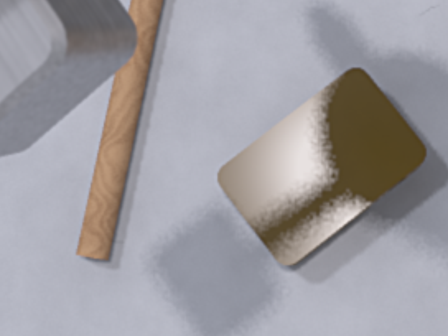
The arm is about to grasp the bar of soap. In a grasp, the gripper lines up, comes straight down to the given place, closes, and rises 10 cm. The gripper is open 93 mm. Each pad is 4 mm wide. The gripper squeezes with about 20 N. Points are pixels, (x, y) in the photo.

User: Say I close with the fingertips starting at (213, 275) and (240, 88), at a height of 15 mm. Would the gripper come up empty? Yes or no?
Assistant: Yes
